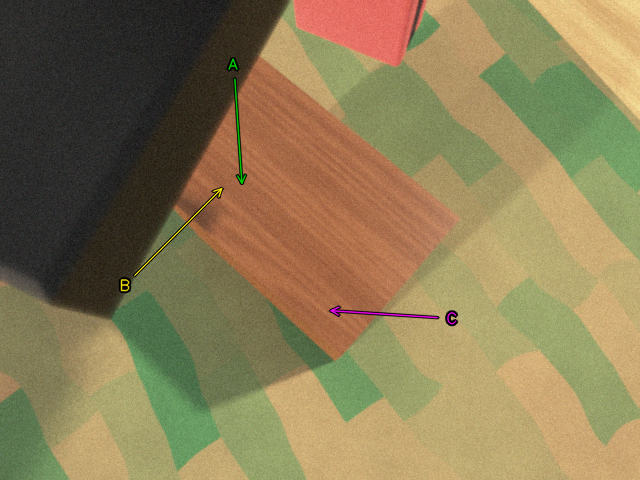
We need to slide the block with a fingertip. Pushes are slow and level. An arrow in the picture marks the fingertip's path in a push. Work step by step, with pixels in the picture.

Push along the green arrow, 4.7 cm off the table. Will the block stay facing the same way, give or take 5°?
Center of mass: (301, 228)
Path: (234, 78) to (241, 183)
Looking along the push, its line passes 2.0 cm right of the center of mass.
Pushing on the right turns it counterclockwise.
Answer: No
